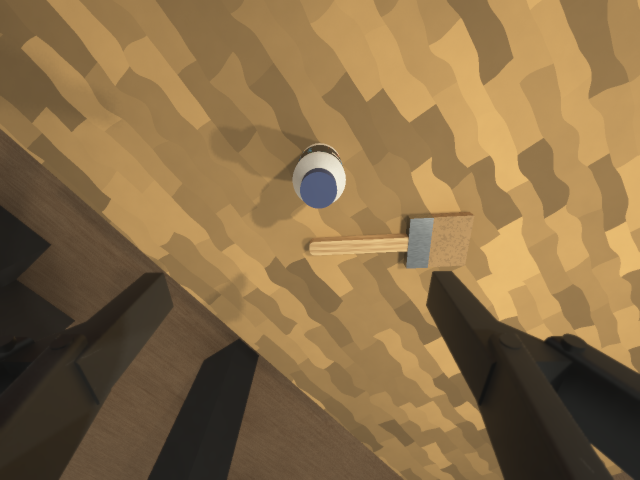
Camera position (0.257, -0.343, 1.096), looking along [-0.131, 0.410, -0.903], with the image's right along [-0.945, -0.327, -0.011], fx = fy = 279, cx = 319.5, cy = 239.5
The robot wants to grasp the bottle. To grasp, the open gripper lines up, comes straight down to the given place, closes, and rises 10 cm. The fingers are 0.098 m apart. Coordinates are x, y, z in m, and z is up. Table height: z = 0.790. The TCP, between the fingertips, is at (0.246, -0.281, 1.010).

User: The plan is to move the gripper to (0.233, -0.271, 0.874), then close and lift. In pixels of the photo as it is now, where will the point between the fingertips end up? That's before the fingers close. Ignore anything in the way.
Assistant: (321, 207)

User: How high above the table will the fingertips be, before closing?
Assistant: 0.084 m

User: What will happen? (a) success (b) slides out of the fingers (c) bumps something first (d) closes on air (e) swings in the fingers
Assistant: b
